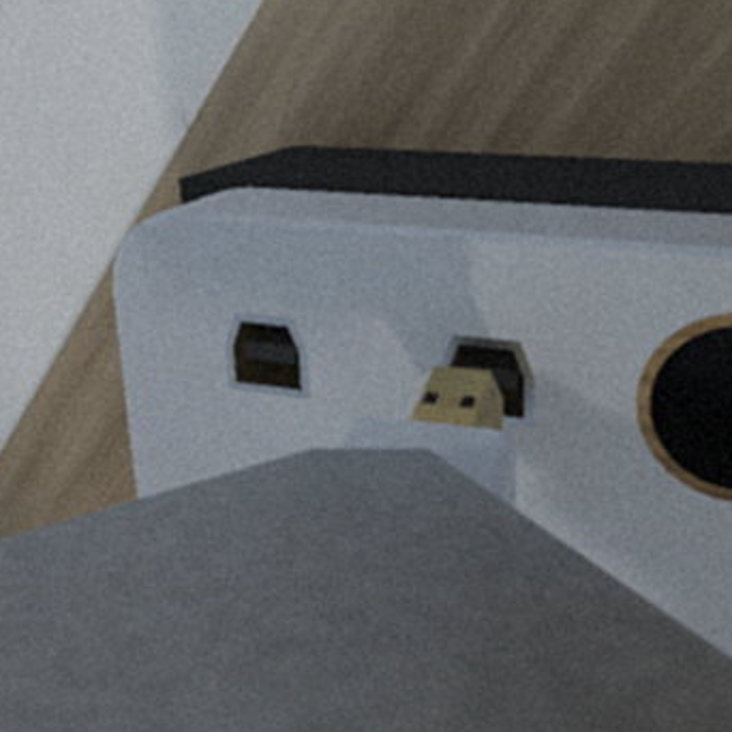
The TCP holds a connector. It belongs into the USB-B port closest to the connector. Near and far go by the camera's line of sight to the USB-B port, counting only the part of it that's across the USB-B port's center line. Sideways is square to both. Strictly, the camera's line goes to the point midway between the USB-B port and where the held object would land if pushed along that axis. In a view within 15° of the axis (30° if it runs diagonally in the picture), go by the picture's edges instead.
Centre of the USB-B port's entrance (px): (485, 380)
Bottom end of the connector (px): (464, 397)
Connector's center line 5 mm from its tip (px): (452, 428)
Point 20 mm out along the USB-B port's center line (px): (428, 484)
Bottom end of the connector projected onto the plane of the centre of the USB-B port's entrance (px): (474, 379)

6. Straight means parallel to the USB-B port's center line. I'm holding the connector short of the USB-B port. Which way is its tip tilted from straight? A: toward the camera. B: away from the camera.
A

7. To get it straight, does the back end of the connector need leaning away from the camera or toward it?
Toward the camera

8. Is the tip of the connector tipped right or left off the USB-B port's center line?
Left

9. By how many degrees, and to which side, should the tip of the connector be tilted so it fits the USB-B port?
6° to the right

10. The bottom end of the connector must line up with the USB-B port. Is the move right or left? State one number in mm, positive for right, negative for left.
1.1
